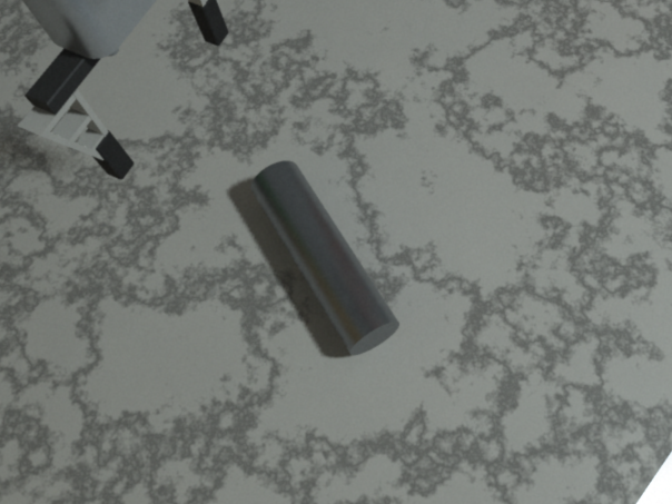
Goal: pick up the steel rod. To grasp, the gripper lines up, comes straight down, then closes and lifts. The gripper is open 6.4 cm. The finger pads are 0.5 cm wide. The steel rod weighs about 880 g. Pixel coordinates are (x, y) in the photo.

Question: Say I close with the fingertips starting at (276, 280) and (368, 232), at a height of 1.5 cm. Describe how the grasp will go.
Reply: It's held firmly, and lifts cleanly.
